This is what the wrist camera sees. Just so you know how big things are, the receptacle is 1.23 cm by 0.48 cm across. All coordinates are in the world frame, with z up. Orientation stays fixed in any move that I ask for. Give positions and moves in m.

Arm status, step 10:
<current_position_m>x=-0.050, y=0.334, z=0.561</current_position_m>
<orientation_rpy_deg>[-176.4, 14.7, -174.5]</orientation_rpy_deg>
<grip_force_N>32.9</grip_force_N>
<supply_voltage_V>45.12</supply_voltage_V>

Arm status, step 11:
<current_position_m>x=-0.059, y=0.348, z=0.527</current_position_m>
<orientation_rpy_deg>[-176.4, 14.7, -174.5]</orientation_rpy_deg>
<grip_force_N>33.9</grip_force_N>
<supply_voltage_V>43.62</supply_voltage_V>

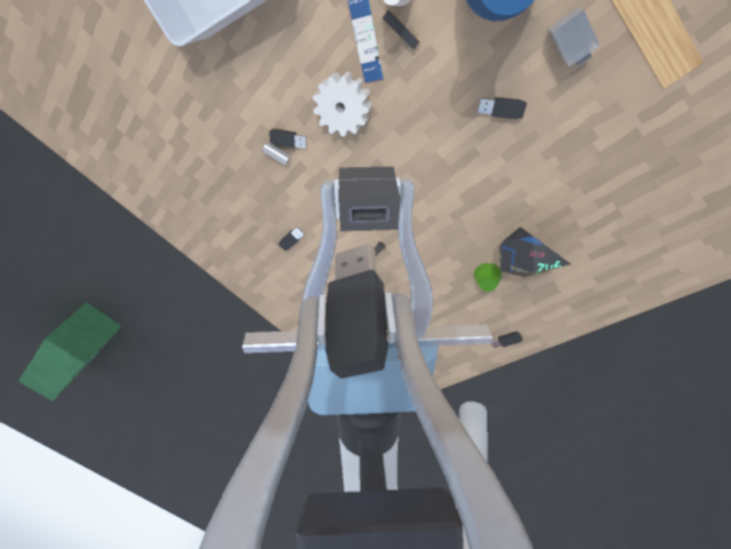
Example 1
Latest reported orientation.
[-176.4, 14.7, -174.5]
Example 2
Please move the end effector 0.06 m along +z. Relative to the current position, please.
x=0.000, y=0.000, z=0.060
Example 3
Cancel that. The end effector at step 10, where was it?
x=-0.050, y=0.334, z=0.561
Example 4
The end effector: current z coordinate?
0.527 m
